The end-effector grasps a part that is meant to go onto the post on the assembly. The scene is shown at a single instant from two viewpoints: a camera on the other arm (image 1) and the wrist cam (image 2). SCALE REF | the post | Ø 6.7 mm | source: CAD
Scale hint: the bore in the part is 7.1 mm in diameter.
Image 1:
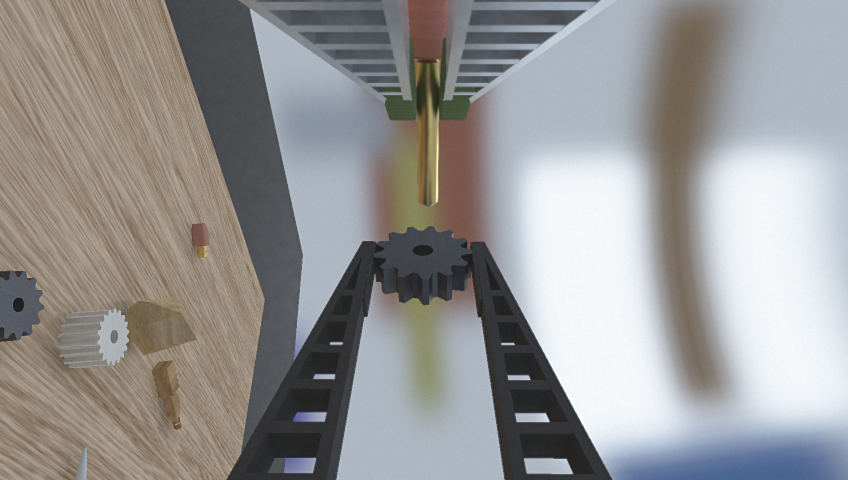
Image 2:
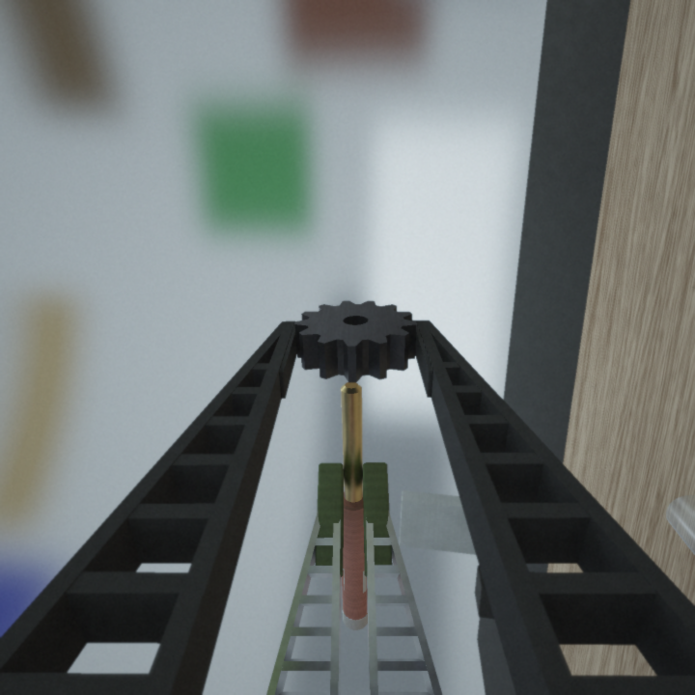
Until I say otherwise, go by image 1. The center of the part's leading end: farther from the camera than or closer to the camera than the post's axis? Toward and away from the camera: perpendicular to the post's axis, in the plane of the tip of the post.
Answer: closer
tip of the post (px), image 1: (427, 203)
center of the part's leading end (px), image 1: (422, 250)
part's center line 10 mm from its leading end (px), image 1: (423, 273)
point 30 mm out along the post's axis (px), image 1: (427, 275)
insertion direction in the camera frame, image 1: [0.00, -0.84, -0.54]
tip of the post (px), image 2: (351, 384)
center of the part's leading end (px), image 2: (356, 353)
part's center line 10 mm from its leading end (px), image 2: (355, 321)
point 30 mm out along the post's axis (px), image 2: (349, 293)
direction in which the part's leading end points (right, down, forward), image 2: [0.03, 0.90, 0.43]
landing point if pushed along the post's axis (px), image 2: (356, 396)
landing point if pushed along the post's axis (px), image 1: (422, 213)

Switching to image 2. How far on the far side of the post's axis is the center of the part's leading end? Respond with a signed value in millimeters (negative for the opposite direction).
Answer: -7

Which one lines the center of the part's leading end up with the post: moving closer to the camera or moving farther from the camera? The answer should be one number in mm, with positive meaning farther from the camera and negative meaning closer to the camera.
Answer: +7
